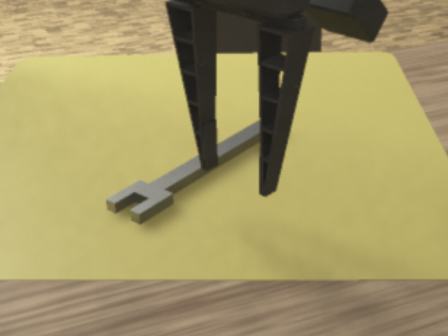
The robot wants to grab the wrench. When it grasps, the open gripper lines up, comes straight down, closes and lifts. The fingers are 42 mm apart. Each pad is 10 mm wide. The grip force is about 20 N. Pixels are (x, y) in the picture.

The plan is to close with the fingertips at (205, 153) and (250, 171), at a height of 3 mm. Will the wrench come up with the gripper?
Yes
